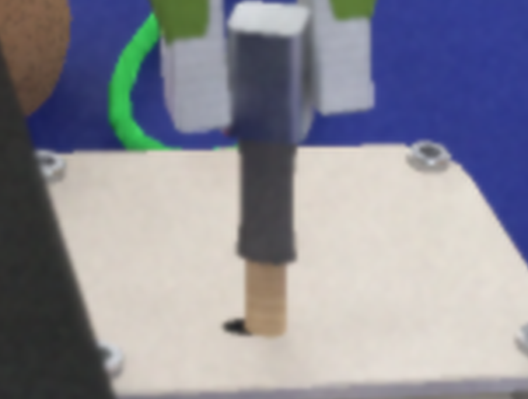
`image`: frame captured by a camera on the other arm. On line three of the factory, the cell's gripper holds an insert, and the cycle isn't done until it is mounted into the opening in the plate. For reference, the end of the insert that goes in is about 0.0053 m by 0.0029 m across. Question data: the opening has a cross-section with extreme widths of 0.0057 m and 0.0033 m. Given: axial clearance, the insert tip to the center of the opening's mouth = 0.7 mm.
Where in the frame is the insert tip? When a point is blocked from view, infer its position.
[265, 330]
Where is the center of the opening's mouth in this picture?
[245, 327]
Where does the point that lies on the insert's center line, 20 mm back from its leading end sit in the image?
[266, 200]
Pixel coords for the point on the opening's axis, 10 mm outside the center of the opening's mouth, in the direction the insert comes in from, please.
[255, 262]
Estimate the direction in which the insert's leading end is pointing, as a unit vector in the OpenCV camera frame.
[0.07, 0.78, 0.62]
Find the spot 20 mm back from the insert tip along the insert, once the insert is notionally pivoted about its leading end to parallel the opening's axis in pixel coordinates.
[288, 197]
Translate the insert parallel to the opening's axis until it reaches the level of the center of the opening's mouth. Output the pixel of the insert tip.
[264, 334]
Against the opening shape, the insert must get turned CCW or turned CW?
CCW
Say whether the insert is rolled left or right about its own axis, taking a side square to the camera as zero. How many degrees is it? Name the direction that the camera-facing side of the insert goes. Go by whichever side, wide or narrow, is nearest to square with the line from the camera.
Can't tell exactly from this view: probably between 17 deg left and 17 deg right. A closer look or another angle would help.
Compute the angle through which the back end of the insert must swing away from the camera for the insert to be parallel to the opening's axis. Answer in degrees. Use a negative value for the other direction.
+3
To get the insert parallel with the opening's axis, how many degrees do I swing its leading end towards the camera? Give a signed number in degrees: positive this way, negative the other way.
+3
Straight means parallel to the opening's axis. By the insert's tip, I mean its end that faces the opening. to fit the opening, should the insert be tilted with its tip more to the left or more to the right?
left
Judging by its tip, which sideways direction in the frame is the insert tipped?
Right
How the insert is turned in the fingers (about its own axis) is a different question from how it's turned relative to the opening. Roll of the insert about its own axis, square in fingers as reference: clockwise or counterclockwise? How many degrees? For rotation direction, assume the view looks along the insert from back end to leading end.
Hard to tell from this view: somewhere between 43 deg clockwise and 9 deg clockwise. A closer look or another angle would help.
